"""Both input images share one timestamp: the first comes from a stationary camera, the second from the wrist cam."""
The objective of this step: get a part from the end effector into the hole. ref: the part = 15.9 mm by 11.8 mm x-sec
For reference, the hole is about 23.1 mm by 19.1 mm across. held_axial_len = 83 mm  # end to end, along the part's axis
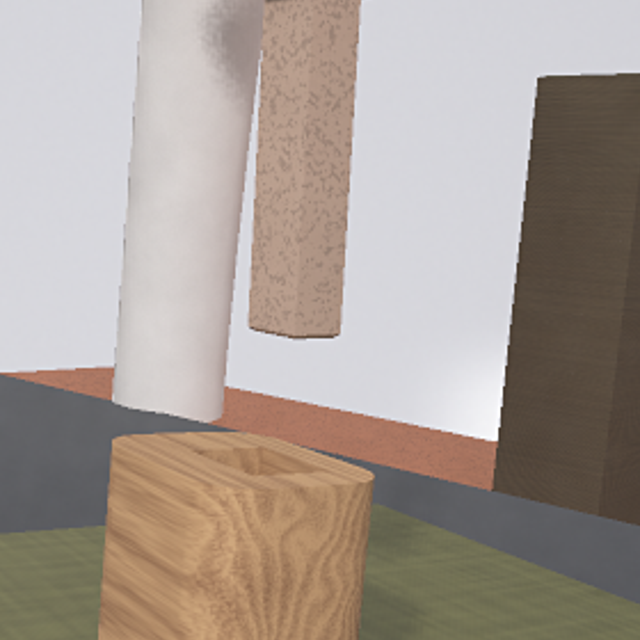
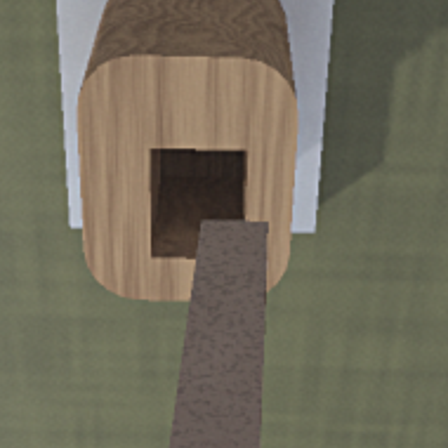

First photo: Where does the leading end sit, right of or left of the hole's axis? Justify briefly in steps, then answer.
Leading end at (293, 334), hole at (258, 460)
Gap along the axis ≈ 26.2 mm
Pushed straight in, it lands at (282, 457)
Its miss has a component of 23.0 px right
Scale that way ≈ 4.84 px/mm
Offset = 23.0 / 4.84 = 4.8 mm
Final answer: Right
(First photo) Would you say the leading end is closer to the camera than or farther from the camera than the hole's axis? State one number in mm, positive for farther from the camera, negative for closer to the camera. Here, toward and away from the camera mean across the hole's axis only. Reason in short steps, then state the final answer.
The first photo: leading end at (293, 334), hole at (258, 460)
The second photo: leading end at (234, 259), hole at (198, 205)
Let g be the gap along the axis, d the offset away from the first photo's camera, and s the offset to the right in the first photo
s ≈ 4.8 mm
In the first photo it looks 26.8 mm out along the axis: 0.98 g + 0.2 d = 26.8
In the second photo it looks 9.1 mm out along the axis: 0.41 g - 0.75 d + 0.52 s = 9.1
Solving: g = 26.2 mm, d = 5.5 mm
Final answer: 5.5
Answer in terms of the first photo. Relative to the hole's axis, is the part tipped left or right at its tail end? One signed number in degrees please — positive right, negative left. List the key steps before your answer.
Leading end at (293, 334)
50 mm back along its center line: (306, 88)
If it were straight, that would be at (315, 89)
The difference has a component of 8.5 px left
At about 4.98 px/mm, that's 8.5 / 4.98 = 1.7 mm
Its tail end leans asin(1.7 / 50) = 2° that way, so its leading end points right
Final answer: -2
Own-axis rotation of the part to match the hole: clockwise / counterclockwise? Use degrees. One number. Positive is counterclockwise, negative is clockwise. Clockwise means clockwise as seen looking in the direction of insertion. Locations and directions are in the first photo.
-1
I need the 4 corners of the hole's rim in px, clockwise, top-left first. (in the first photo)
(189, 450), (263, 447), (330, 471), (253, 476)
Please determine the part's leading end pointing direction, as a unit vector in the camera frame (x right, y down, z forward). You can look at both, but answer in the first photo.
[-0.04, 0.99, 0.13]
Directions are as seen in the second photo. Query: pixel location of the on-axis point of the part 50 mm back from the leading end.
(221, 414)
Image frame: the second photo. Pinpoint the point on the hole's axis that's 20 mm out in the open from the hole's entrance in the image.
(196, 251)
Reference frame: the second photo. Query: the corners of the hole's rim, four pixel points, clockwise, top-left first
(149, 148), (248, 150), (244, 260), (151, 257)
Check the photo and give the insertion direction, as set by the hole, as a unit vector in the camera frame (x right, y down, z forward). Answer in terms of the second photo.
[0.01, -0.63, 0.78]
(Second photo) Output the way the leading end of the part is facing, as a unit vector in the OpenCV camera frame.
[0.05, -0.63, 0.78]
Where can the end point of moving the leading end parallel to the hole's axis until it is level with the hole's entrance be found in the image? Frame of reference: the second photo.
(234, 199)
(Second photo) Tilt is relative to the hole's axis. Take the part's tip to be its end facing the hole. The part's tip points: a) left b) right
b
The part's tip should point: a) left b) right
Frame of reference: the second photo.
a
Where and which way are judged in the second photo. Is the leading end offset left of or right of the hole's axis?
Right
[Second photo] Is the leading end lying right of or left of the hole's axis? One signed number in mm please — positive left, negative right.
-7.1
